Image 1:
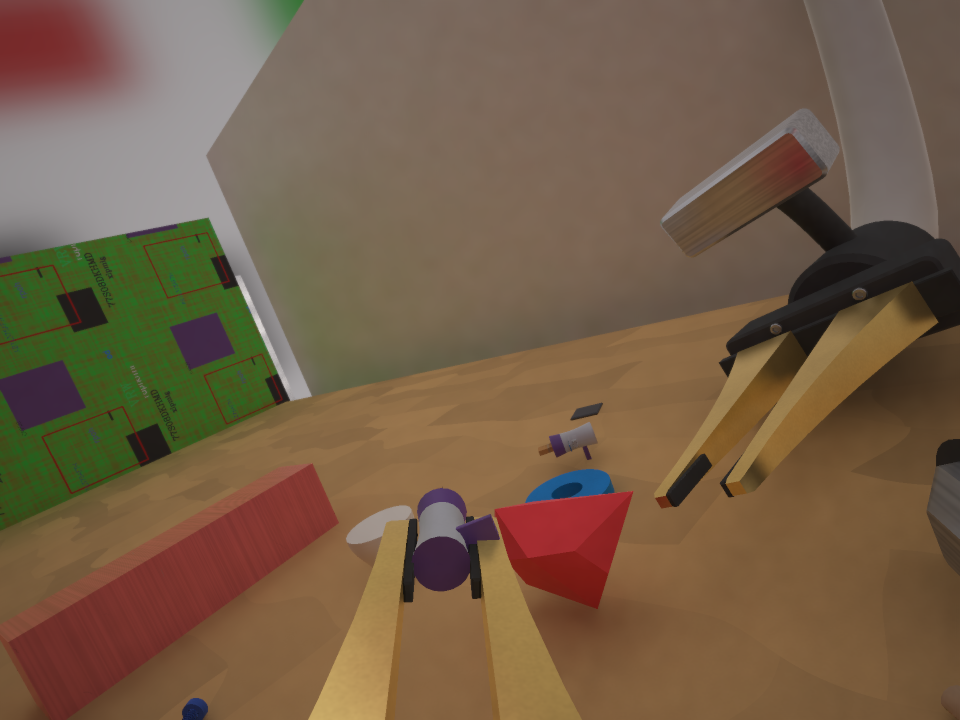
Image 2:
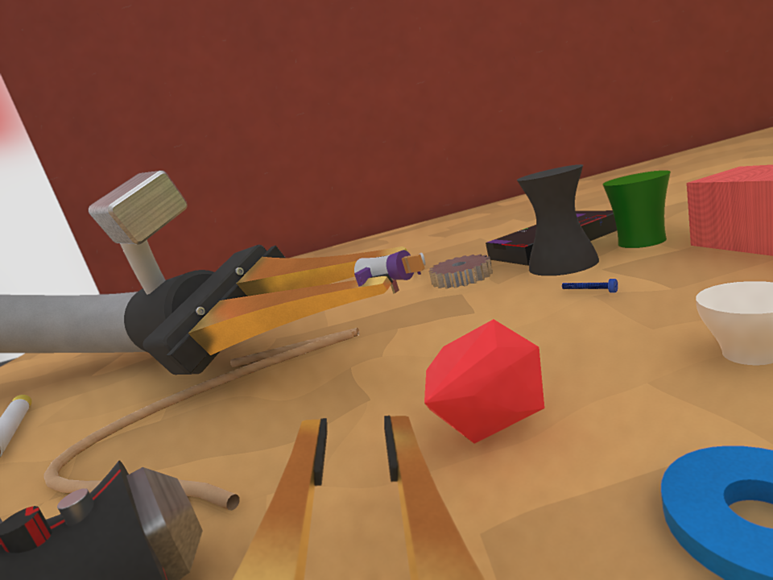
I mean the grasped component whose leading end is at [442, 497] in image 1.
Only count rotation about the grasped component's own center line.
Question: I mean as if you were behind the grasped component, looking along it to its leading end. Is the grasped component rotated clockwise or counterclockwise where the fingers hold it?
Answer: Counterclockwise
